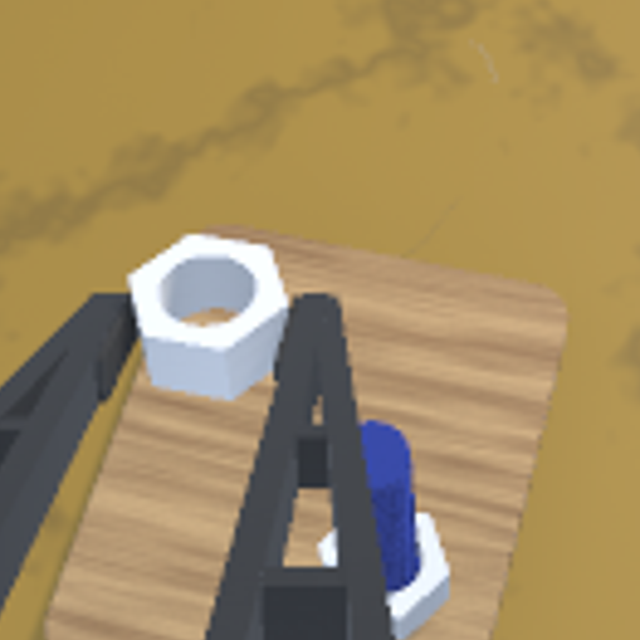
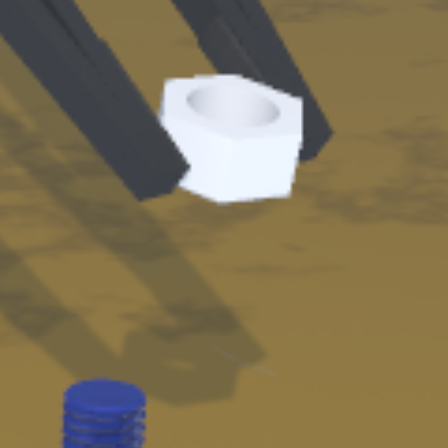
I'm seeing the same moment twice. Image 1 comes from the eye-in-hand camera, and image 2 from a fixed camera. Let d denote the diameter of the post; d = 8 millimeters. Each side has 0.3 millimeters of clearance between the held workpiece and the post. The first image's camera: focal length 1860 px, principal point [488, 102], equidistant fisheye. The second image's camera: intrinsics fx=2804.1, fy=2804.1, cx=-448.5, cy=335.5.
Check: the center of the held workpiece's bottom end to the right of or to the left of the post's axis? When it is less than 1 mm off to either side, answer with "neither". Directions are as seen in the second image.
Right
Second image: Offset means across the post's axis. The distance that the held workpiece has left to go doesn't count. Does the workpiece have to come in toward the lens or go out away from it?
in
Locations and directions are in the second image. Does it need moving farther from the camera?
No.
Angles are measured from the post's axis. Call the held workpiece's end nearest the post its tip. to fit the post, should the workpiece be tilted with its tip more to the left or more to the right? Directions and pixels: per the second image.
right
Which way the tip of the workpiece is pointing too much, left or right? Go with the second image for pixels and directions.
It points too much to the left.
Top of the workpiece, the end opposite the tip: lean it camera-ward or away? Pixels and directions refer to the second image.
Away
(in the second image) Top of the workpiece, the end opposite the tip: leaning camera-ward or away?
Camera-ward
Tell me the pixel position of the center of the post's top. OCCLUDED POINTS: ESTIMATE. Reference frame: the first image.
[371, 454]
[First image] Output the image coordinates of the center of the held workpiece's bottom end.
[214, 343]
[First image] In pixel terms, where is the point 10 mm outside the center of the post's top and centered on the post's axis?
[365, 404]
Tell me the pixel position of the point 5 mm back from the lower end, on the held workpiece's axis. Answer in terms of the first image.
[209, 304]
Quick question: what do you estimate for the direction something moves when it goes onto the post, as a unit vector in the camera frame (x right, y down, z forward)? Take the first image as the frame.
[0.00, 0.62, 0.78]
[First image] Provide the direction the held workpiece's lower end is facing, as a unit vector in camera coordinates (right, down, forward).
[-0.01, 0.77, 0.64]
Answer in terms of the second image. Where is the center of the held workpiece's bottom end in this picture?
[219, 170]
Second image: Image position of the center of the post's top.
[104, 393]
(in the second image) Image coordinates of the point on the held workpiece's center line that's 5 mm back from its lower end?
[229, 123]
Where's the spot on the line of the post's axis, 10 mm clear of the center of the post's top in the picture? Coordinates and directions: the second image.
[108, 295]
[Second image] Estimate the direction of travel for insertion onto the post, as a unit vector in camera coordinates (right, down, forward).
[0.03, 0.93, 0.36]
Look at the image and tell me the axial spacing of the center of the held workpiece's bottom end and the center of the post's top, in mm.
20.1
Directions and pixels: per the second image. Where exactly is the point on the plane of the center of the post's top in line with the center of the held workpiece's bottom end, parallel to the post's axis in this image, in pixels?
[209, 366]
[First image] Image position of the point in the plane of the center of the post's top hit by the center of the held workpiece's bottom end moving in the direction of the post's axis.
[239, 448]
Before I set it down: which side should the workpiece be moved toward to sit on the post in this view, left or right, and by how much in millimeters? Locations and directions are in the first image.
Right, 12.6 millimeters
